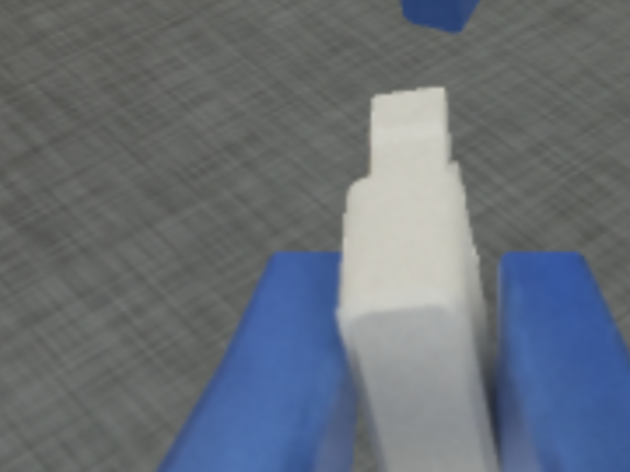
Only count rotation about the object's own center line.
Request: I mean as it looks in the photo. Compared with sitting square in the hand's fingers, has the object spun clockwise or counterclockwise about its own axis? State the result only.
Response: Counterclockwise
